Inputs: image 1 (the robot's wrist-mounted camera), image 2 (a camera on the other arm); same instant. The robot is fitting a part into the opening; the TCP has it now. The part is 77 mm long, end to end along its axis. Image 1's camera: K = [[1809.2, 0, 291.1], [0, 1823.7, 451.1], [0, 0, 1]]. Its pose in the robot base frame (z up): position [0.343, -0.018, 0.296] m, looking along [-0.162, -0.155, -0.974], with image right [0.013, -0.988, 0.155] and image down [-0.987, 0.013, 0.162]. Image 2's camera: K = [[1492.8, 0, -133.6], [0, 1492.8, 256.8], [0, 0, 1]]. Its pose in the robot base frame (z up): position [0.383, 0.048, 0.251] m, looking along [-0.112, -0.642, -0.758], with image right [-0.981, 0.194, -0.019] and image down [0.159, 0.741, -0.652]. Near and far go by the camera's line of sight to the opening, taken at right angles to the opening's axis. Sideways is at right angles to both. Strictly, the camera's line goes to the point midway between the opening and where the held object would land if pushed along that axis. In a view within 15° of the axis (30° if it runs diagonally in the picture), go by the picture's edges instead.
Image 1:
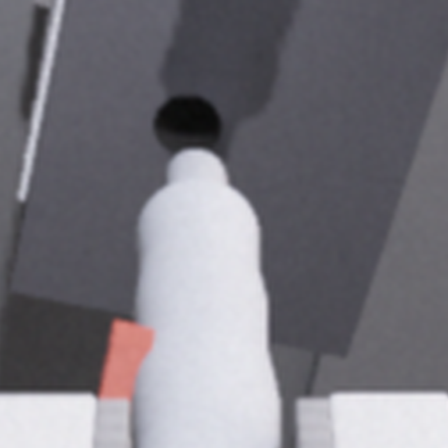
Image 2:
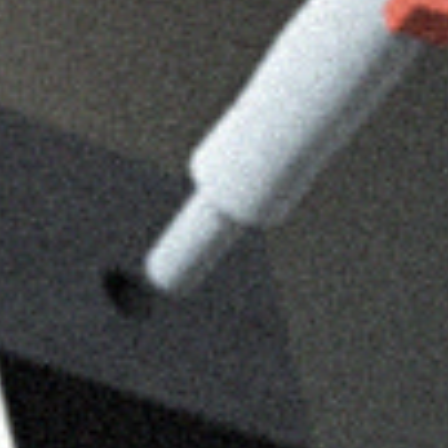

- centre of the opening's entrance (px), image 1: (187, 125)
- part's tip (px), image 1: (194, 178)
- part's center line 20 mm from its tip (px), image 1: (199, 273)
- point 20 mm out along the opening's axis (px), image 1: (185, 253)
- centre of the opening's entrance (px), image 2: (127, 293)
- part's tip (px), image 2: (171, 273)
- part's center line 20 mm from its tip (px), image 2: (284, 128)
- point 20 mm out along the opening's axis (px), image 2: (267, 159)
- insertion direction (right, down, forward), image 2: [-0.47, 0.58, 0.67]
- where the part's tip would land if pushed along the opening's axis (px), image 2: (152, 291)
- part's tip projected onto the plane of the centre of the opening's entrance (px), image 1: (195, 160)

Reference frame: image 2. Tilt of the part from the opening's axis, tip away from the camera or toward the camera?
away

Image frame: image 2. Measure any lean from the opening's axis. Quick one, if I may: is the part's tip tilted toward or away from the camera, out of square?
Away

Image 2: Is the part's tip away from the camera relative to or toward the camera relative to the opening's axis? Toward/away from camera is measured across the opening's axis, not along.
away

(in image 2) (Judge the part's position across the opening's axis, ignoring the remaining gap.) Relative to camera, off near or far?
Far

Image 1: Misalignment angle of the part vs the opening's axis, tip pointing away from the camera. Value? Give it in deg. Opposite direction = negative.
+9

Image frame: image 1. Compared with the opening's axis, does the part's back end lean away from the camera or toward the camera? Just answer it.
toward

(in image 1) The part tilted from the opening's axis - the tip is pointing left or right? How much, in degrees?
left, 1°
